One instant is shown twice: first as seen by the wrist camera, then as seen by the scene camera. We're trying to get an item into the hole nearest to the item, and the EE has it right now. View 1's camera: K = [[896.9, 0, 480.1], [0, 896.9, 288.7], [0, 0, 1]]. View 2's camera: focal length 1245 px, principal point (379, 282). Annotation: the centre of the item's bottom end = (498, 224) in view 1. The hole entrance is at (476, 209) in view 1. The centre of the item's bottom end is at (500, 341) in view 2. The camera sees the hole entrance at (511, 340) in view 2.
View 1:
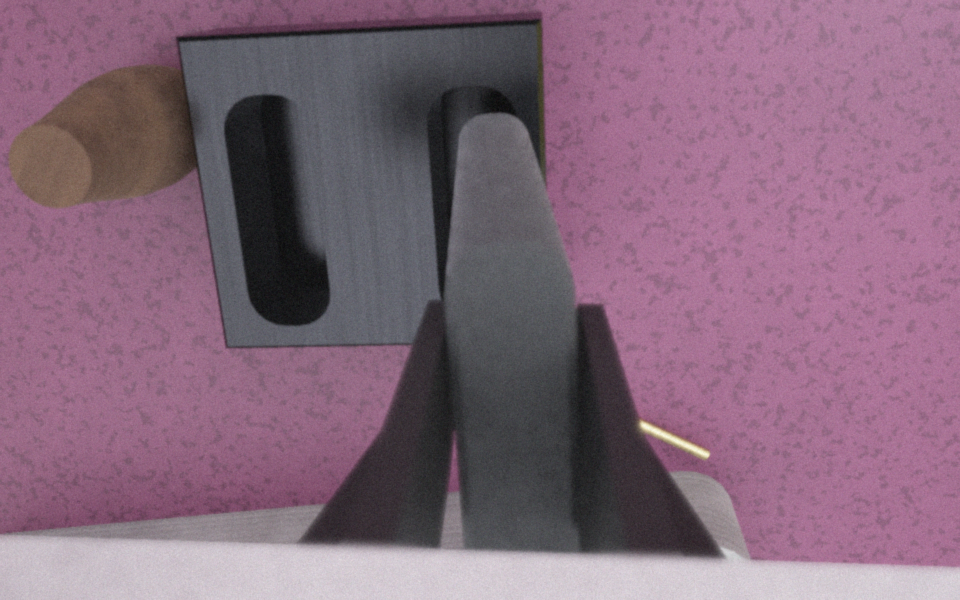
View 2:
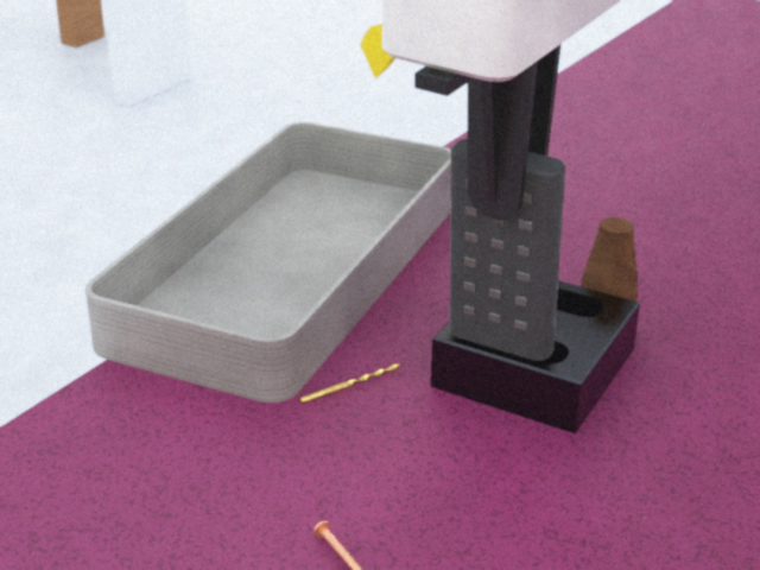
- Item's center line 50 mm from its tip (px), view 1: (506, 312)
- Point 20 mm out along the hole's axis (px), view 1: (468, 237)
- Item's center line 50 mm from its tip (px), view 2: (504, 241)
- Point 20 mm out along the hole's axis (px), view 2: (514, 300)
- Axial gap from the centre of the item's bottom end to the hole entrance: 0.0012 m
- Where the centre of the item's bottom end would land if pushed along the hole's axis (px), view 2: (500, 343)
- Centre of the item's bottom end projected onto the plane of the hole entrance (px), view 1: (498, 223)

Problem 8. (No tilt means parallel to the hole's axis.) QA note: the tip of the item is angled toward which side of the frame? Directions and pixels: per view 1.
Left

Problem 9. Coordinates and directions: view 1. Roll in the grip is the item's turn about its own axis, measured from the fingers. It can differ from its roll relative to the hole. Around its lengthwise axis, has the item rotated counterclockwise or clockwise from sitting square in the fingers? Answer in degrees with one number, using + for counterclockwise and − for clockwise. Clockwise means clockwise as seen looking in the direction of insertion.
4

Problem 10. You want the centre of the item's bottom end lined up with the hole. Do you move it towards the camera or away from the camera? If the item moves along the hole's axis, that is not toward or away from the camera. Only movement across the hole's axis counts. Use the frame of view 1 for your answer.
Towards

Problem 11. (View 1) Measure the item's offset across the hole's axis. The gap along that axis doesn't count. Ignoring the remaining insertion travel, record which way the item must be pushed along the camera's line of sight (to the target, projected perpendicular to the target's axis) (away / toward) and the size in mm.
Toward, 1.8 mm

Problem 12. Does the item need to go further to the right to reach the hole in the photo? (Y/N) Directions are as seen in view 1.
N

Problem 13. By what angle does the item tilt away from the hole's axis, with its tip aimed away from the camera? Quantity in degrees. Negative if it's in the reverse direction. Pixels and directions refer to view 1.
1

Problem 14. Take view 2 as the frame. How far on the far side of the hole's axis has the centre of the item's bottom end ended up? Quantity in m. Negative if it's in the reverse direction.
-0.0029

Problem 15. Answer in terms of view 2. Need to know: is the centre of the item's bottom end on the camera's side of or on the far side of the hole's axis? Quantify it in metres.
Camera's side, 0.0029 m
